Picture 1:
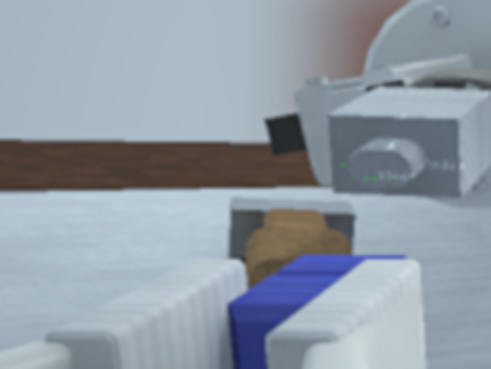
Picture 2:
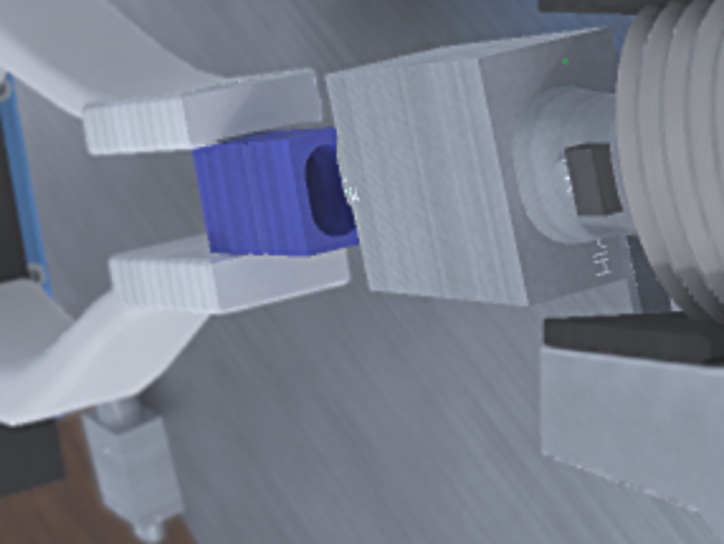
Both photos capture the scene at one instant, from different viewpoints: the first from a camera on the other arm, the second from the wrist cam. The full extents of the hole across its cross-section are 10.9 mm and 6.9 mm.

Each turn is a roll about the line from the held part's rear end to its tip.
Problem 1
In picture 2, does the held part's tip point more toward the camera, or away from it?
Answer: Away
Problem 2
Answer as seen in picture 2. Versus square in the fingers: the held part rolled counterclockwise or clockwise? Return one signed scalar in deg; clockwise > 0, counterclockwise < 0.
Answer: -12
